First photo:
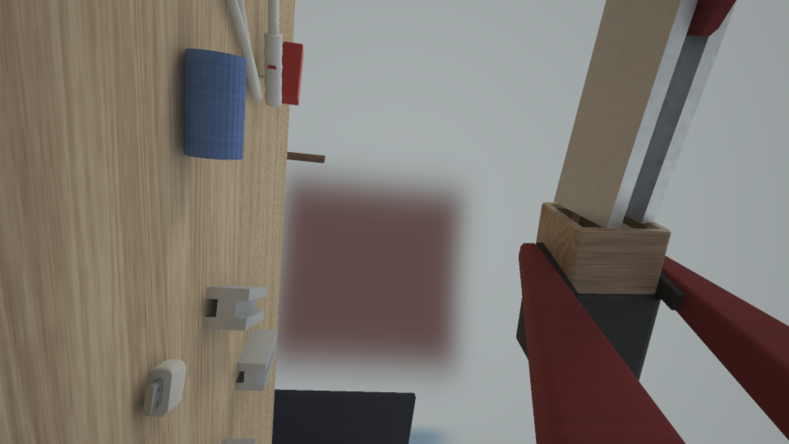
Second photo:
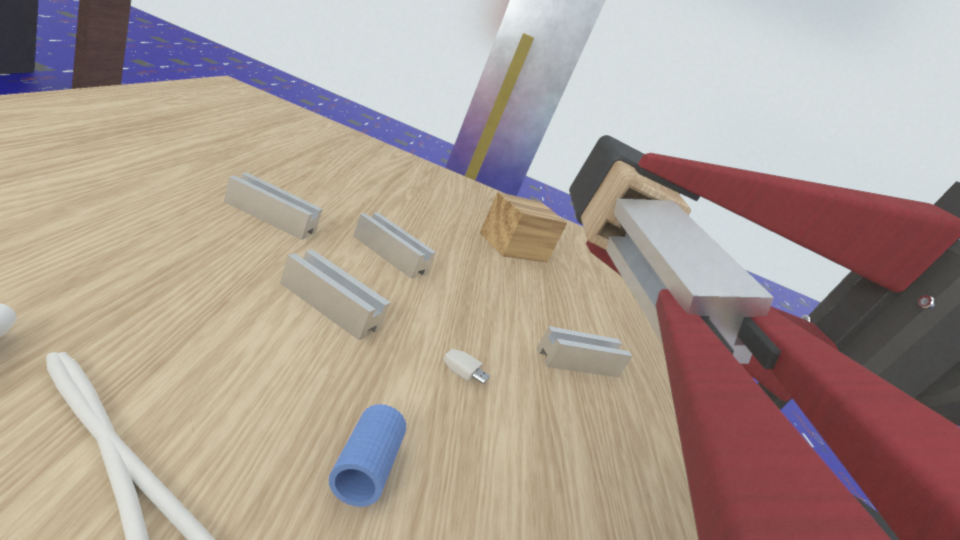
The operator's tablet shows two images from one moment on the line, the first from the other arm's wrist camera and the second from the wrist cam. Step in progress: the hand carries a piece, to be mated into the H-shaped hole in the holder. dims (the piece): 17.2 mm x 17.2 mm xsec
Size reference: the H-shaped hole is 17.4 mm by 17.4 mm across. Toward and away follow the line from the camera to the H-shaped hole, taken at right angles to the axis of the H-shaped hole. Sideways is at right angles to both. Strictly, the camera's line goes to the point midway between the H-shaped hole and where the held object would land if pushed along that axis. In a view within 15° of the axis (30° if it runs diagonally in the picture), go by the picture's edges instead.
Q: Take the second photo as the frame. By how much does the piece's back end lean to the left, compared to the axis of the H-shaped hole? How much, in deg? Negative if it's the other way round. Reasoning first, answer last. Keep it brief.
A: Tip at (639, 226)
50 mm back along its center line: (712, 318)
If it were straight, that would be at (687, 317)
The difference has a component of 21.8 px to the right
At about 4.79 px/mm, that's 21.8 / 4.79 = 4.6 mm
Its back end leans asin(4.6 / 50) = 5° that way, so its tip points to the left
=> -5

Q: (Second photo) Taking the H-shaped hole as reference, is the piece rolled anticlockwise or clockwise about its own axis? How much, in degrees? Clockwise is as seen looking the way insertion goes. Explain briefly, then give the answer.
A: Across its tip, its midline runs from (611, 225) to (666, 227)
Matched to the H-shaped hole, that would run from (615, 215) to (662, 236)
So it's rolled about 22° anticlockwise
=> 22 degrees anticlockwise

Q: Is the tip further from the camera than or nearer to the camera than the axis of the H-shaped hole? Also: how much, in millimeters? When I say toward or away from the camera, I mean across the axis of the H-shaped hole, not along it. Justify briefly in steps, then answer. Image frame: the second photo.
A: The second photo: tip at (639, 226), H-shaped hole at (638, 224)
The first photo: tip at (602, 211), H-shaped hole at (601, 215)
Let g be the gap along the axis, d the offset away from the second photo's camera, and s the offset to the right in the second photo
s ≈ 0.1 mm
In the second photo it looks 0.5 mm out along the axis: 0.45 g + 0.89 d = 0.5
In the first photo it looks 1.1 mm out along the axis: 0.97 g - 0.26 d - 0.01 s = 1.1
Solving: g = 1.1 mm, d = 0.0 mm
=> 0.0 mm

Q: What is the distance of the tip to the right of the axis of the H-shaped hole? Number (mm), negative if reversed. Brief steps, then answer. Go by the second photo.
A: Tip at (639, 226), H-shaped hole at (638, 224)
Gap along the axis ≈ 1.1 mm
Pushed straight in, it lands at (638, 224)
Its miss has a component of 0.2 px to the right
Scale that way ≈ 3.42 px/mm
Offset = 0.2 / 3.42 = 0.1 mm
=> 0.1

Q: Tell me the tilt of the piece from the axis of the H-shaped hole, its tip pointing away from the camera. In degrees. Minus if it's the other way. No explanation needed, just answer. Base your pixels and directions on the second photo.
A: -4

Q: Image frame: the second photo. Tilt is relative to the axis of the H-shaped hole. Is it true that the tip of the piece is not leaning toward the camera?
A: No
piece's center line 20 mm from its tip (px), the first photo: (626, 134)
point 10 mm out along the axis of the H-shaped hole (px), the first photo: (609, 177)
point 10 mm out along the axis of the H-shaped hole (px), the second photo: (645, 238)
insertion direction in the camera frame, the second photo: [0.06, -0.47, 0.88]
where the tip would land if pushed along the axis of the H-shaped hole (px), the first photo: (601, 215)

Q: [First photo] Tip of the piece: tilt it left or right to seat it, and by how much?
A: Right by 5°
